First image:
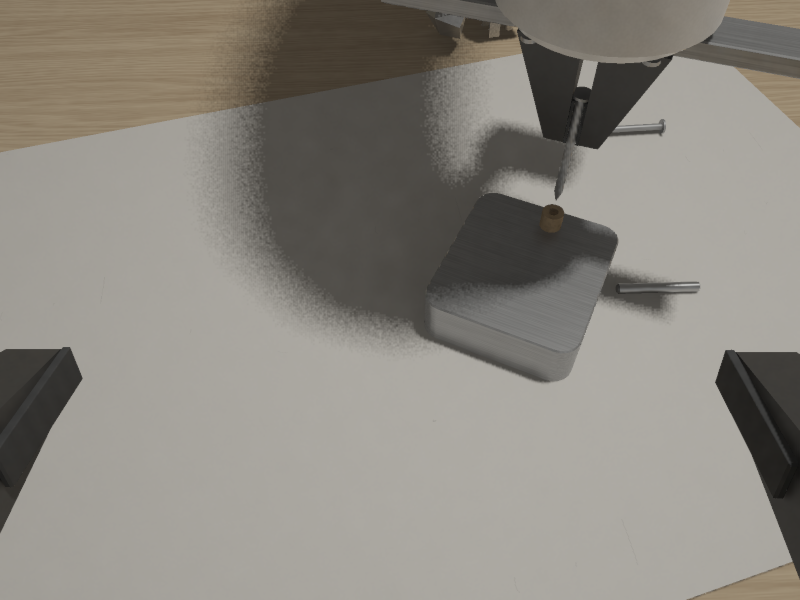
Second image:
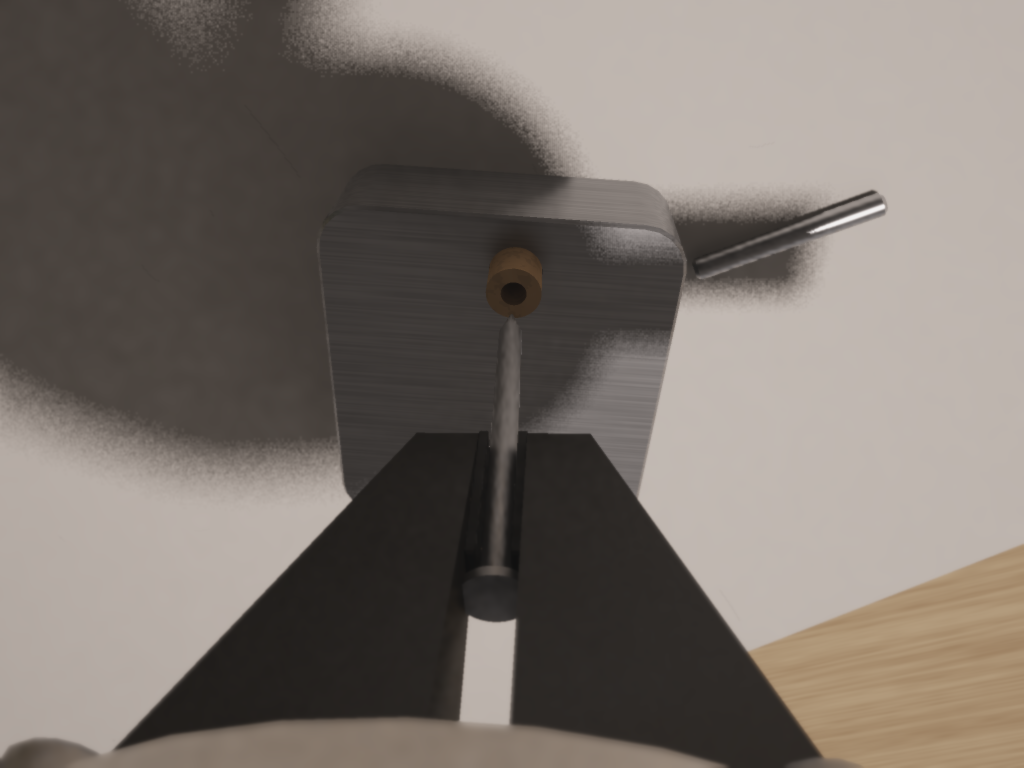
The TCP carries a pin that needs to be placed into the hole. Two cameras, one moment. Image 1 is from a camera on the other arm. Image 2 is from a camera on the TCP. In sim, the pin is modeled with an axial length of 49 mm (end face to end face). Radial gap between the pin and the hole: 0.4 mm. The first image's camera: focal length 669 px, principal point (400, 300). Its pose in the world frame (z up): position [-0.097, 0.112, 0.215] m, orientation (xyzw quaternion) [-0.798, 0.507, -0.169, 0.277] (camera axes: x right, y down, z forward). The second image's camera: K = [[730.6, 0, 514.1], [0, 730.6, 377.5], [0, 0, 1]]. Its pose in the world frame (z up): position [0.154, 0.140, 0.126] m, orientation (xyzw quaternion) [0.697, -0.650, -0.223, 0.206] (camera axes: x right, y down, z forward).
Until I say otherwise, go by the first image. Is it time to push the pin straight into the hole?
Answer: Yes. It's lined up and straight, so guide it straight in.
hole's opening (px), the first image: (553, 211)
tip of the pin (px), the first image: (556, 200)
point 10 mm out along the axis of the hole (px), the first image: (557, 193)
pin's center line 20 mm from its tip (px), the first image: (565, 161)
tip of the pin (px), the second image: (511, 315)
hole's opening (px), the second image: (513, 293)
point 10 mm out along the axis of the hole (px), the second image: (510, 327)
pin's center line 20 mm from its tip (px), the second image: (506, 400)
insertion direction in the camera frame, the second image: [0.04, -0.58, 0.82]
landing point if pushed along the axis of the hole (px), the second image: (513, 294)
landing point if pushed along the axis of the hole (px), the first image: (553, 211)
